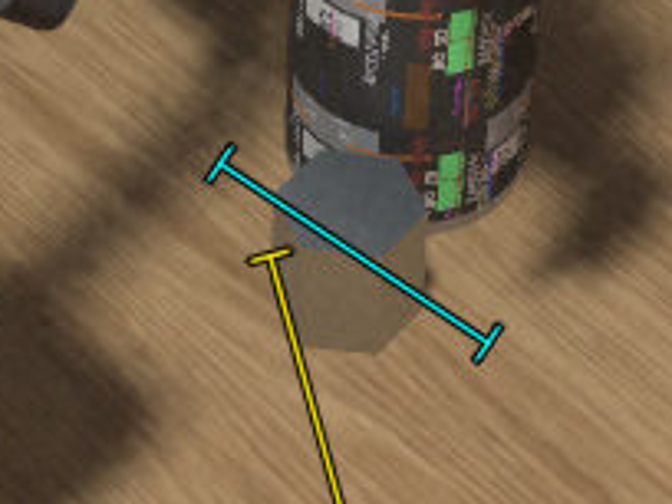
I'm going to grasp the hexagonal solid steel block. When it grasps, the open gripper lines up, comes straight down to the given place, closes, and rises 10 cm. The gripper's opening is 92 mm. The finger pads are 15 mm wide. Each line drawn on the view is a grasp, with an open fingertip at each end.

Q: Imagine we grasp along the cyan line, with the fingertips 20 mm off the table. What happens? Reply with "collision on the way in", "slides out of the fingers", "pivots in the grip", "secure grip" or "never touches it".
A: secure grip
